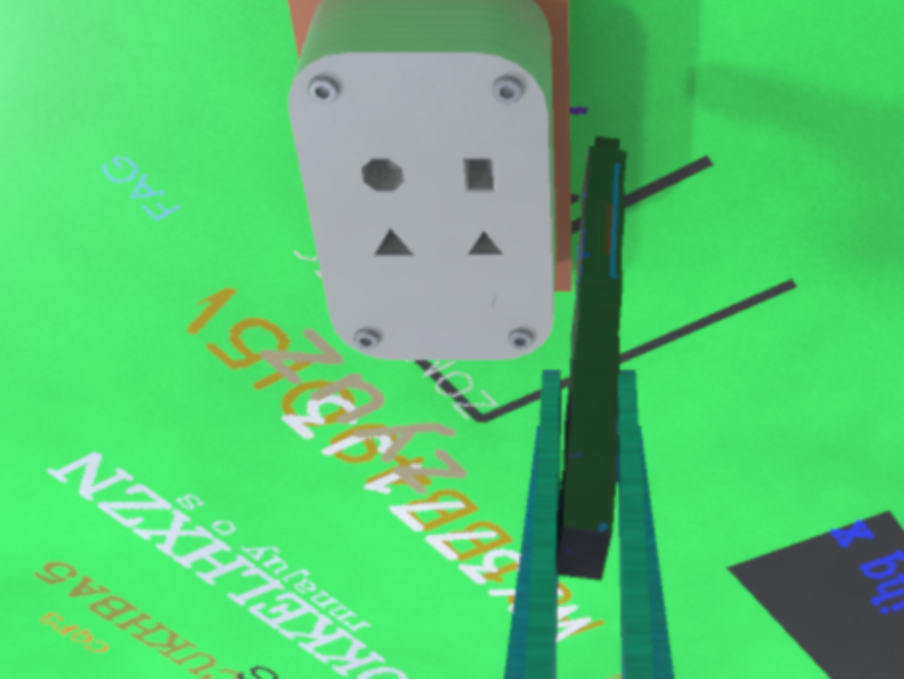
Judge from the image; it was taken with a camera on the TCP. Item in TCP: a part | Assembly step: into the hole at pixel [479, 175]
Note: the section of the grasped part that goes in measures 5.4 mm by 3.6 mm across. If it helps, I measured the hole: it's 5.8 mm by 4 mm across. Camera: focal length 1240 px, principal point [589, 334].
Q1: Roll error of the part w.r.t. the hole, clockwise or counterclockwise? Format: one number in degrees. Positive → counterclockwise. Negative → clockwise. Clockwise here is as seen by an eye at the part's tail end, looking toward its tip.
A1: -7.4
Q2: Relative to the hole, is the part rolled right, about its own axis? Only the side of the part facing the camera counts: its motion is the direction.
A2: Yes
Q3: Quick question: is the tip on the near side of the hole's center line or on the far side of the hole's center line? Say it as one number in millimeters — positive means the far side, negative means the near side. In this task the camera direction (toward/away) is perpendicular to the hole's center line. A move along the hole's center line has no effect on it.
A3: -5.5
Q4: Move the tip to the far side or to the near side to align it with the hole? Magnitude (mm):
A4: Far side, 5.5 mm
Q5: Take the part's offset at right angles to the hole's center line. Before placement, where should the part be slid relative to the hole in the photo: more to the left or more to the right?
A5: It should be slid more to the left.
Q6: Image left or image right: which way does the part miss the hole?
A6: Image right
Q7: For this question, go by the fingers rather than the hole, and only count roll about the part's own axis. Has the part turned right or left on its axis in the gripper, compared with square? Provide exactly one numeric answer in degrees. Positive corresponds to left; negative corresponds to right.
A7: -7.4
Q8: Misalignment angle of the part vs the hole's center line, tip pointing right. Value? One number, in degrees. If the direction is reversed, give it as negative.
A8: +2.4
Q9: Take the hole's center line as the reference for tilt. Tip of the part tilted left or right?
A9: Right
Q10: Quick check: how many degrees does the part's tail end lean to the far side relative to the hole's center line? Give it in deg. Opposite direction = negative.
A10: -2.2
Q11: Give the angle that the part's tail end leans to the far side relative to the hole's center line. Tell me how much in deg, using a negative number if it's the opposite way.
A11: -2.2
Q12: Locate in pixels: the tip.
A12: [605, 152]
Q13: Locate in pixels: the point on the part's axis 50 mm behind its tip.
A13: [591, 396]
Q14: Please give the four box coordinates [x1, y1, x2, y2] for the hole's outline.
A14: [464, 159, 494, 191]
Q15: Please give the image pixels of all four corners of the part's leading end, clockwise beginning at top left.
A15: [595, 134], [620, 138], [614, 169], [590, 165]
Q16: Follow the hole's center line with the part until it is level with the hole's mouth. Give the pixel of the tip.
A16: [605, 150]
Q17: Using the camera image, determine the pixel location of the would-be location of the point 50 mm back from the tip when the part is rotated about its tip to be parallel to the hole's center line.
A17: [609, 408]
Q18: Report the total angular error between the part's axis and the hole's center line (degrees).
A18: 3.2 degrees
